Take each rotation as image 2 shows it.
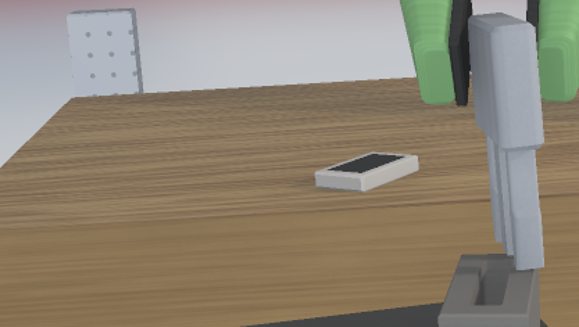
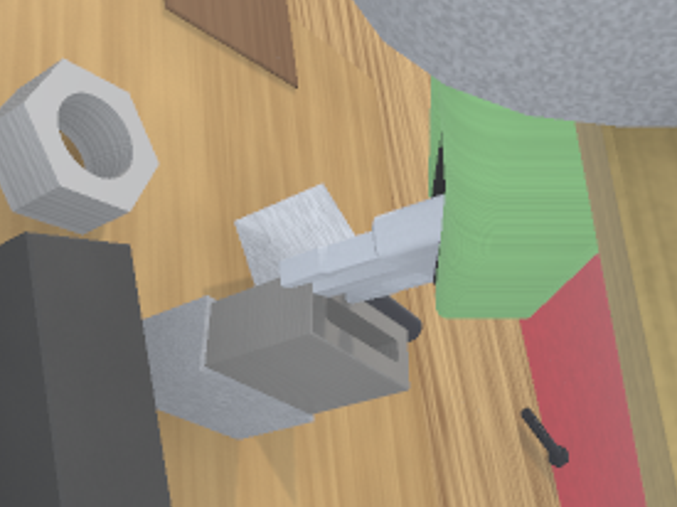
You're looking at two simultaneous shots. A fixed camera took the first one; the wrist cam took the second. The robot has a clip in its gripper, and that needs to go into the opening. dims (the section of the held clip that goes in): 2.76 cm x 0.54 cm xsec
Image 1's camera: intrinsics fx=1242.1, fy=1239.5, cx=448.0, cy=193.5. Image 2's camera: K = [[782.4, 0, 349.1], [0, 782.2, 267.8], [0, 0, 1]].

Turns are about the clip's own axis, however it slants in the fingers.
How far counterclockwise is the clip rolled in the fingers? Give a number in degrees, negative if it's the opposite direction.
+15

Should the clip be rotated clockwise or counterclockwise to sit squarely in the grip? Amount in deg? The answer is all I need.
15° clockwise

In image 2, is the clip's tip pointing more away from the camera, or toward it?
Away
